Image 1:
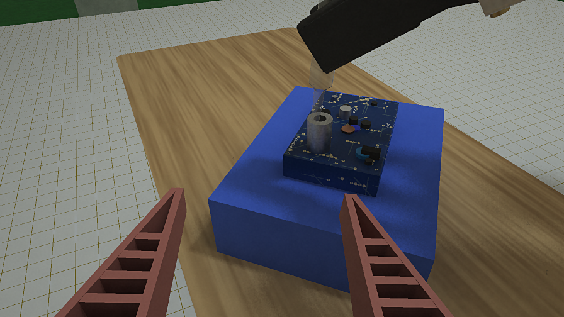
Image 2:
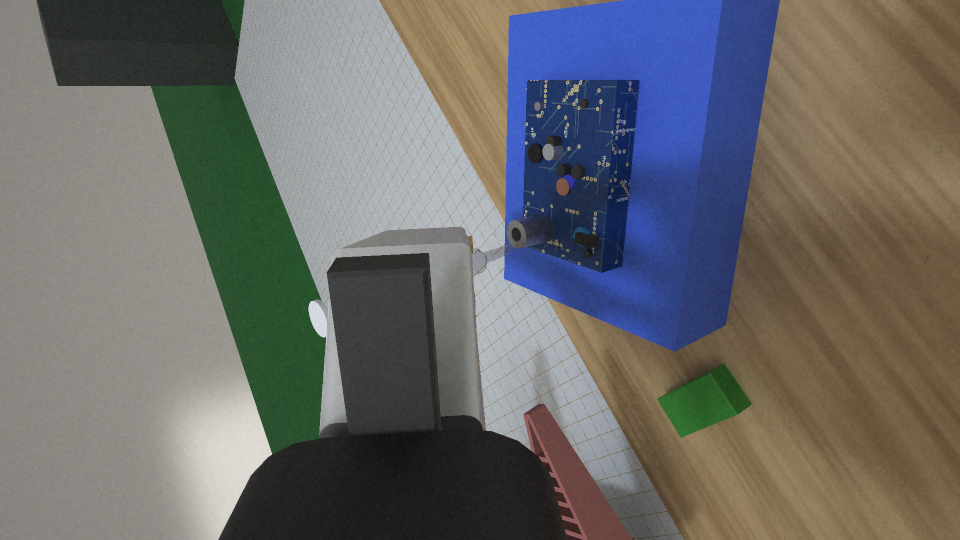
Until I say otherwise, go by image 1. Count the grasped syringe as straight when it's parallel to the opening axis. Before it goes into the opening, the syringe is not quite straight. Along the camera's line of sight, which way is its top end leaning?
Toward the camera

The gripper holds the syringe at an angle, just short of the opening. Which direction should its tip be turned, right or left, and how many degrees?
Right, 5 degrees

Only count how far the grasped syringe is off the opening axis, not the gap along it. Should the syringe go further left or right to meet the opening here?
right

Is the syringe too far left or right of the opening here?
left

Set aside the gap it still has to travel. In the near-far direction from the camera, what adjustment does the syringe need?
Move it farther from the camera.

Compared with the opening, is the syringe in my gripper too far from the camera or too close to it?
It's too close to the camera.
